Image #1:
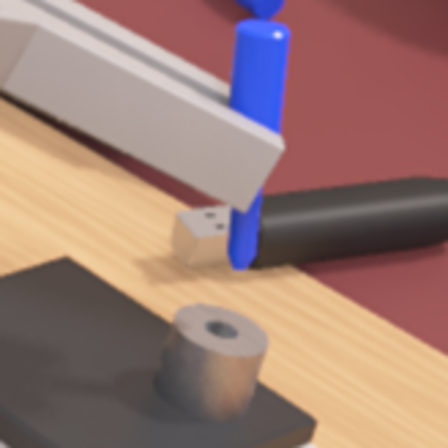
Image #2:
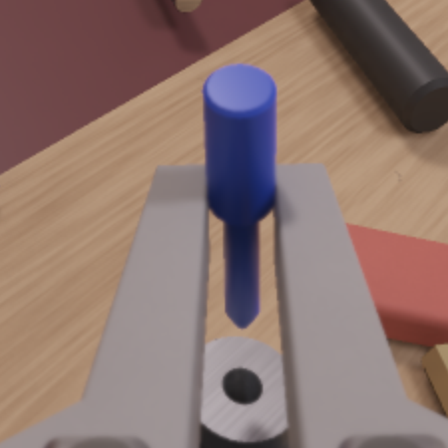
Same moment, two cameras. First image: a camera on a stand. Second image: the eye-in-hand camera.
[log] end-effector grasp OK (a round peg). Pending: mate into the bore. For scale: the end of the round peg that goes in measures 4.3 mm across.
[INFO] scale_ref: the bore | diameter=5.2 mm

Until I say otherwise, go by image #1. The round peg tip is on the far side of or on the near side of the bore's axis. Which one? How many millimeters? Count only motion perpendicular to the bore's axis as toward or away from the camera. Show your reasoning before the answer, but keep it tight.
Image #1: leading end at [239, 268], bore at [221, 329]
Image #2: leading end at [242, 321], bore at [242, 385]
Let g be the gap along the axis, d the offset away from image #1's camera, and s the offset to the right in image #1
s ≈ -0.3 mm
In image #1 it looks 9.4 mm out along the axis: 0.89 g + 0.46 d = 9.4
In image #2 it looks -1.3 mm across the axis (right is positive): -1.0 d + 0.02 s = -1.3
Solving: g = 9.9 mm, d = 1.3 mm
Answer: Far side, 1.3 mm
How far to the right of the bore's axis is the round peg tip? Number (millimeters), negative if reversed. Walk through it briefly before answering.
Leading end at [239, 268], bore at [221, 329]
Gap along the axis ≈ 10.0 mm
Pushed straight in, it lands at [220, 325]
Its miss has a component of 2.1 px left
Scale that way ≈ 6.79 px/mm
Offset = 2.1 / 6.79 = 0.3 mm
Answer: -0.3
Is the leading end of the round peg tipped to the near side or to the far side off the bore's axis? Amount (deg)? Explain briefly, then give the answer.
If it were straight, the round peg would be seen about 64° from end-on
It's seen about 71° from end-on
Its rear end leans 71 - 64 = 7° to the far side, so its leading end points to the near side
Answer: Near side, 7 deg
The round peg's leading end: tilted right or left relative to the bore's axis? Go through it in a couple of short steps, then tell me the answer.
Leading end at [239, 268]
30 mm back along its center line: [258, 75]
If it were straight, that would be at [296, 90]
The difference has a component of 41.3 px left
At about 6.99 px/mm, that's 41.3 / 6.99 = 5.9 mm
Its rear end leans asin(5.9 / 30) = 11° that way, so its leading end points right
Answer: Right
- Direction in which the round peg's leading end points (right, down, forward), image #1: [-0.05, 0.96, 0.29]
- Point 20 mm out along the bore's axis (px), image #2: [264, 254]
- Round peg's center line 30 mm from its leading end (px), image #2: [240, 138]
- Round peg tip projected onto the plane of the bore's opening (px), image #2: [232, 385]
